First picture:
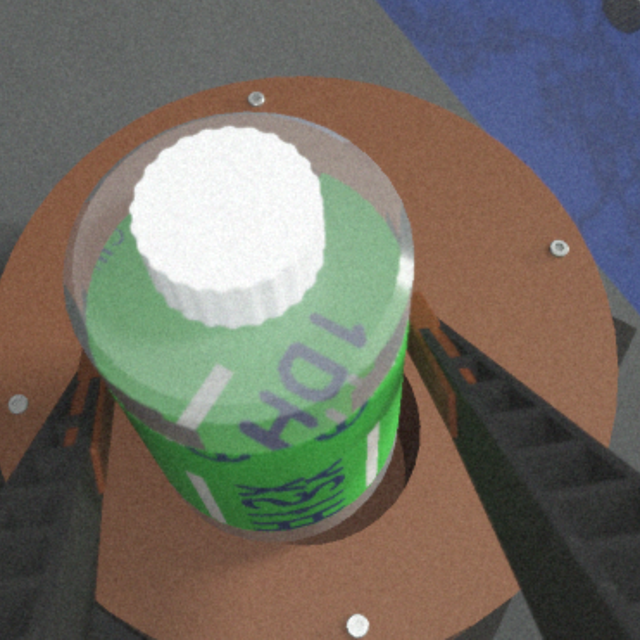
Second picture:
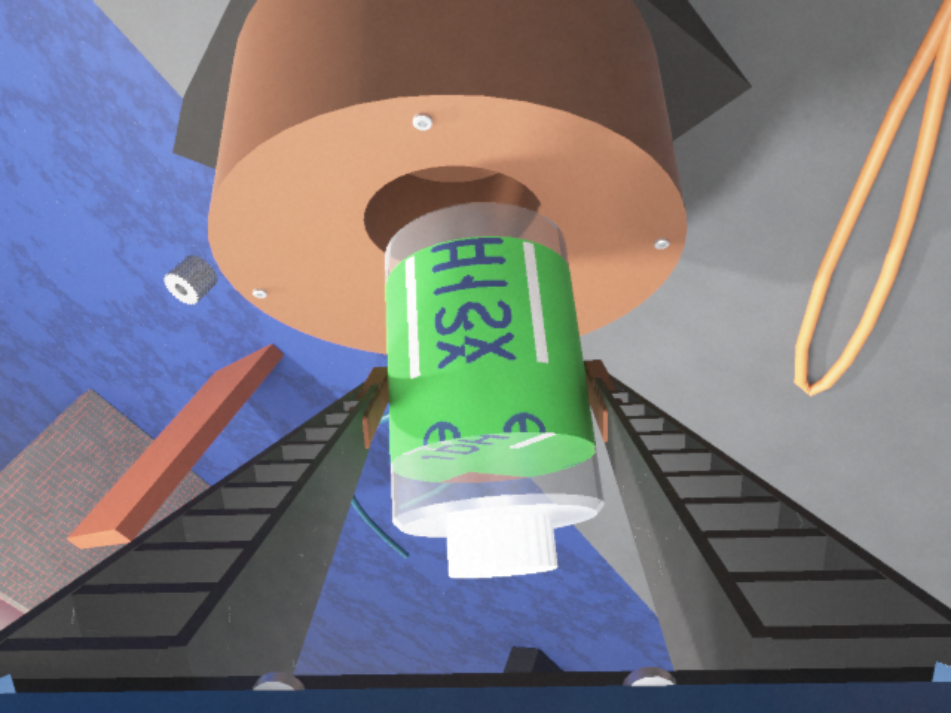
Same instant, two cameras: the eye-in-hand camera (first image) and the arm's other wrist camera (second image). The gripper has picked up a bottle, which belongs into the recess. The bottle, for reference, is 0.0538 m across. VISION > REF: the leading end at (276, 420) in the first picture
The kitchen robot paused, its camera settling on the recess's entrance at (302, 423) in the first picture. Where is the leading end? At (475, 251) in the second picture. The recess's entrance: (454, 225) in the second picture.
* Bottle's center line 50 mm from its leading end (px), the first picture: (255, 328)
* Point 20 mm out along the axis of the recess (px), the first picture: (302, 395)
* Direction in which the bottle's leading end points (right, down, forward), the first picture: [0.07, 0.51, 0.86]
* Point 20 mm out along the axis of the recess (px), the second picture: (455, 281)
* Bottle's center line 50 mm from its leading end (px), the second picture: (489, 410)
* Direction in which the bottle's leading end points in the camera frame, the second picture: [-0.08, -0.92, 0.38]
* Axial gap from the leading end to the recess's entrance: 10.9 mm
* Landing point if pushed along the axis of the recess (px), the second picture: (474, 220)
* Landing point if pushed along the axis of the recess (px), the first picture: (278, 434)
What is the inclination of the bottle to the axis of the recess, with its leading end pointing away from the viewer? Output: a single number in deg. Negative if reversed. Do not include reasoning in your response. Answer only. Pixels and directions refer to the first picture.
-1.3
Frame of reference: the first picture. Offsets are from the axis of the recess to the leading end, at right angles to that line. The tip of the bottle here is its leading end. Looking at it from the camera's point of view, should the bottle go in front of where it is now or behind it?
behind
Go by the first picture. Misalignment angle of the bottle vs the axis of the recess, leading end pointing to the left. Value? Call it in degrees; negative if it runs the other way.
-2.9
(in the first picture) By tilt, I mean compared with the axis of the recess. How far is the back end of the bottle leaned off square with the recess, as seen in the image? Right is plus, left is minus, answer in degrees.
-2.9°
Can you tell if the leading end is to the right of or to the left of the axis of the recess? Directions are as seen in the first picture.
Left
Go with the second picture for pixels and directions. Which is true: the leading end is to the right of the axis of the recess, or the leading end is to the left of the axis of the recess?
Right
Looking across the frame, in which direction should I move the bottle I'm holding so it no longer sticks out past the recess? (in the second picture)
To the left.
